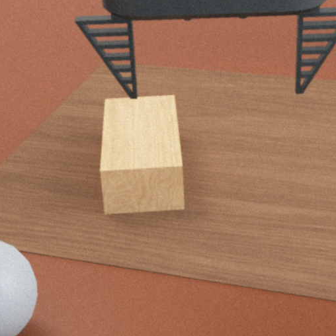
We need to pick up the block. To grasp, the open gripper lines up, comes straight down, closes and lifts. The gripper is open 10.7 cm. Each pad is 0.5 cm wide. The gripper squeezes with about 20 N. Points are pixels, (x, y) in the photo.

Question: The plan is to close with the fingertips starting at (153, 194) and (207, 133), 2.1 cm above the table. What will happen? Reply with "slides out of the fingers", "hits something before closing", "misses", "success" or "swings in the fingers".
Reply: slides out of the fingers
